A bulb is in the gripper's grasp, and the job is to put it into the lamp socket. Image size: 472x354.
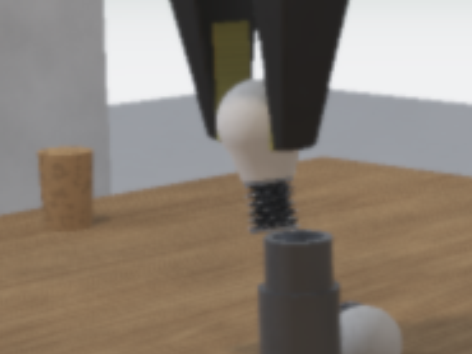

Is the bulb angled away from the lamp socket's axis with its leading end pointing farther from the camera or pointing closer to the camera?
closer

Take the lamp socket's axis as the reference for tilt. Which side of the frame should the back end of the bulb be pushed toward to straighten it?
Right

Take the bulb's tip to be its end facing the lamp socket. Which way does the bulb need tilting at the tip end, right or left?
Left

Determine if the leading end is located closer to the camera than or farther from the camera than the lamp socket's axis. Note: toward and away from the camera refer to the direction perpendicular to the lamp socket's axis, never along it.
closer
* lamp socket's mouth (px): [298, 236]
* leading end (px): [274, 230]
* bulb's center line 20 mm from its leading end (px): [265, 156]
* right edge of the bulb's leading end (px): [299, 227]
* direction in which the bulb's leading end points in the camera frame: [0.11, 0.99, 0.05]
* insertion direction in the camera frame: [-0.01, 0.99, 0.17]
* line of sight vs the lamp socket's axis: 78°
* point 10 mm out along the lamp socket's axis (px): [297, 202]
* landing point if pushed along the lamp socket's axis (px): [275, 267]
